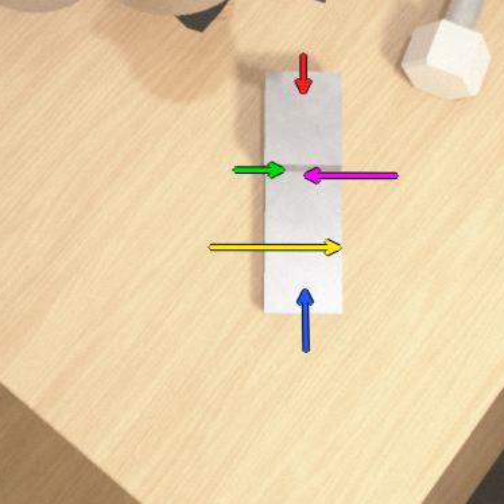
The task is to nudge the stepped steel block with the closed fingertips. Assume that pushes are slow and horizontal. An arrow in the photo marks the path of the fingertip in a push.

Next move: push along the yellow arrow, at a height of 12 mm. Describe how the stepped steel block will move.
It slides, and turns counterclockwise by about 35° (seen from above).
